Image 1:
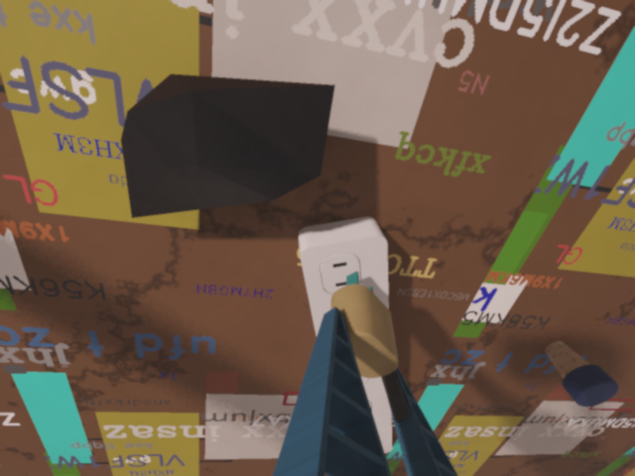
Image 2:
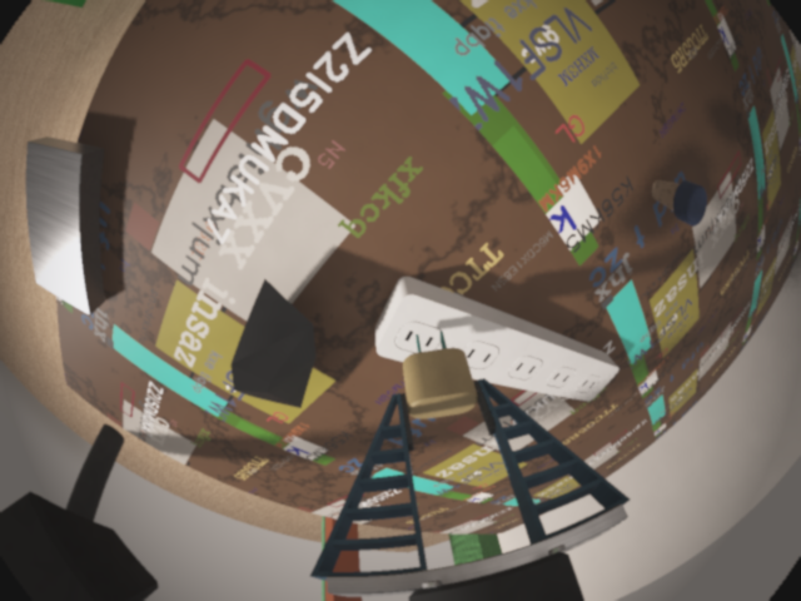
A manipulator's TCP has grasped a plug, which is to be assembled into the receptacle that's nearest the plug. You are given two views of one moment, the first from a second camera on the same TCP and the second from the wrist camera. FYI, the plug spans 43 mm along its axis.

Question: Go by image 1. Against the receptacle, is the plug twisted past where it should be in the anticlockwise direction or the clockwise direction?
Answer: anticlockwise
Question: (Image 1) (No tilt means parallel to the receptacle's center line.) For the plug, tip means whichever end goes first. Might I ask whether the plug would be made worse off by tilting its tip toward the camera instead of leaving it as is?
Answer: Yes
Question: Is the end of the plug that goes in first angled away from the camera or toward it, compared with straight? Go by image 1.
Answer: toward
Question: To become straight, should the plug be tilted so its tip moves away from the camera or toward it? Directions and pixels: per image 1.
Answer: It should be tilted so its tip moves away from the camera.
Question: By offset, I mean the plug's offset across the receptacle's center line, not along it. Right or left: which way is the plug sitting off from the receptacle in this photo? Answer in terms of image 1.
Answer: right
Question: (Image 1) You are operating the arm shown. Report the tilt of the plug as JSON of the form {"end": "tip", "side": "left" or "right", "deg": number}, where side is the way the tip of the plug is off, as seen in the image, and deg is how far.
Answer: {"end": "tip", "side": "right", "deg": 10}
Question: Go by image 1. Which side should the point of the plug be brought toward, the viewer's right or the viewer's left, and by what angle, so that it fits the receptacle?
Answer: The viewer's left, 10°
